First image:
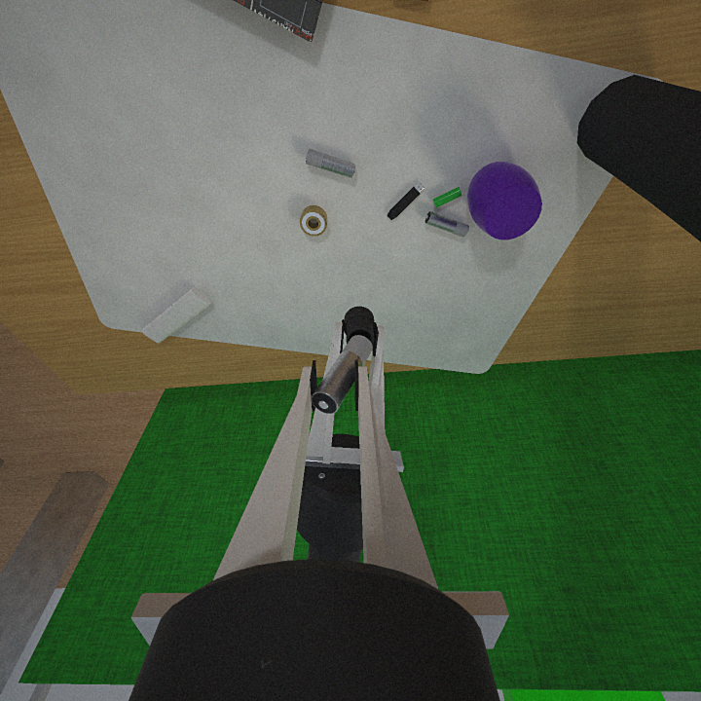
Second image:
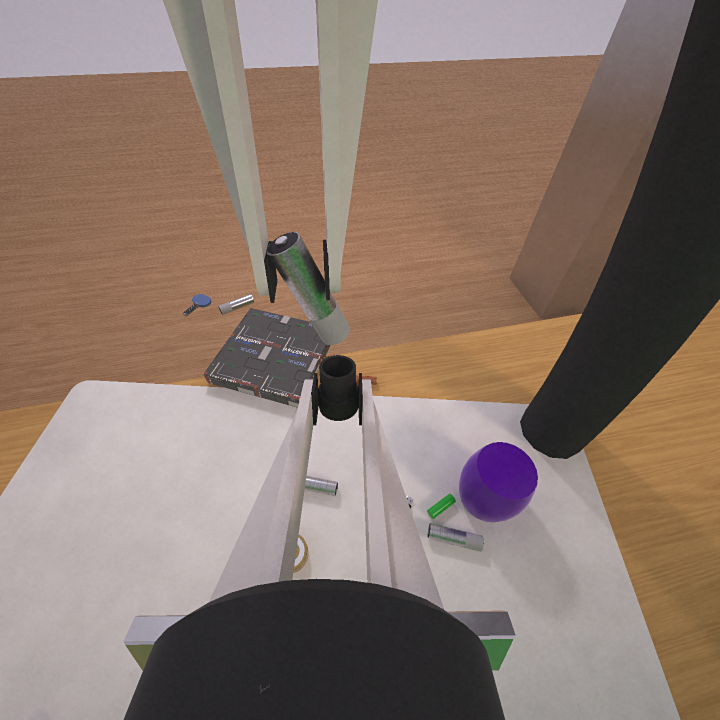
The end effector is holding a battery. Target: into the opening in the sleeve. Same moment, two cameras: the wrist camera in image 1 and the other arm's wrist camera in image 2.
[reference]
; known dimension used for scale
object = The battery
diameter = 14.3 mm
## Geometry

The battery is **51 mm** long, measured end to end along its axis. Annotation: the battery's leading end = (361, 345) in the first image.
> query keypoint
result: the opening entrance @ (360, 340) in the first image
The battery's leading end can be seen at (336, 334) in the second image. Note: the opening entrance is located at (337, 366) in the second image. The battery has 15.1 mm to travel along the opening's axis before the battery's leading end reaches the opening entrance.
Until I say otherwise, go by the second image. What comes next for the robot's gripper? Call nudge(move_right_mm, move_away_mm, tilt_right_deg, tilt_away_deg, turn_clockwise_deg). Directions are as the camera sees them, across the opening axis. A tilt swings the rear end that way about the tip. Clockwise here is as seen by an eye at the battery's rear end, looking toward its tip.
nudge(0.1, -5.5, 22, 7, 0)
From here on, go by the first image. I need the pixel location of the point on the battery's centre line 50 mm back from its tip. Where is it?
(324, 403)
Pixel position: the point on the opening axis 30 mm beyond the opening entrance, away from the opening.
(361, 367)
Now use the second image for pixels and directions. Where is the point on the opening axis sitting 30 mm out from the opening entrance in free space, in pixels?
(336, 313)
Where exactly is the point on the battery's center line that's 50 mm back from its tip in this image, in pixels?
(282, 242)
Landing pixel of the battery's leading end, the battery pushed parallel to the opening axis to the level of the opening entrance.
(337, 359)
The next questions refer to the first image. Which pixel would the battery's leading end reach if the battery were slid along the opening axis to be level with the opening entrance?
(360, 332)
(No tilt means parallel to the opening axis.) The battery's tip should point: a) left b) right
a
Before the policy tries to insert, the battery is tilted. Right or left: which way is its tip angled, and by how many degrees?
Right, 23 degrees
